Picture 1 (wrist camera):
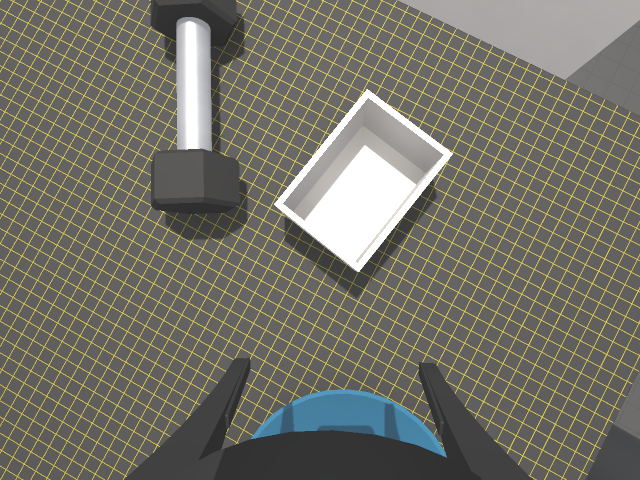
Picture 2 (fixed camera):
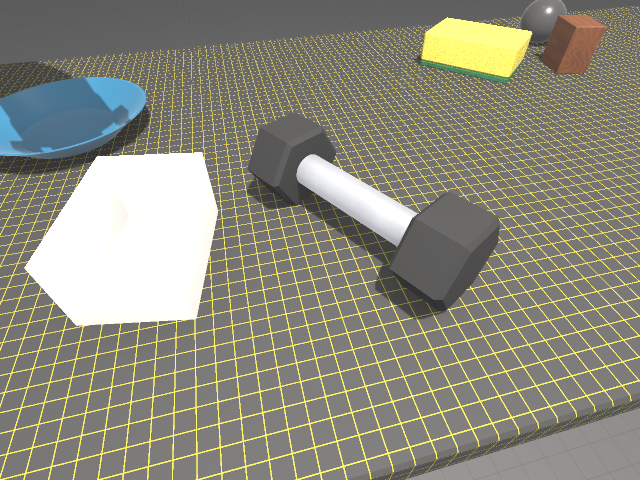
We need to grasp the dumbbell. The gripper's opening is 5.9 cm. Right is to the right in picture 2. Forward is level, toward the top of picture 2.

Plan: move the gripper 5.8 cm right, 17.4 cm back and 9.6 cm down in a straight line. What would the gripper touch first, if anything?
Nothing
